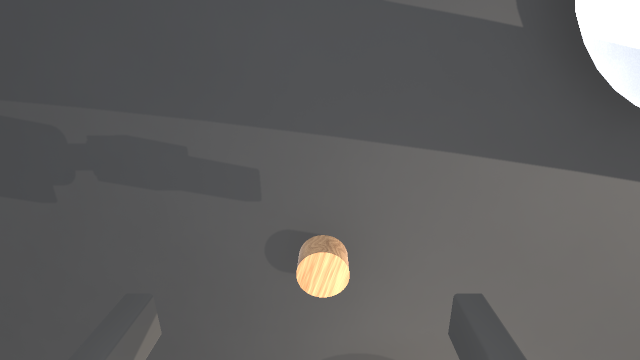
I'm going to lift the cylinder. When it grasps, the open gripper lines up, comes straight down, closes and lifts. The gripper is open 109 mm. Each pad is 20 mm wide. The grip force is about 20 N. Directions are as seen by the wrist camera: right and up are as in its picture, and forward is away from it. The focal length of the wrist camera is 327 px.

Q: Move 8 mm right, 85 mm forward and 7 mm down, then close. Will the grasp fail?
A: No
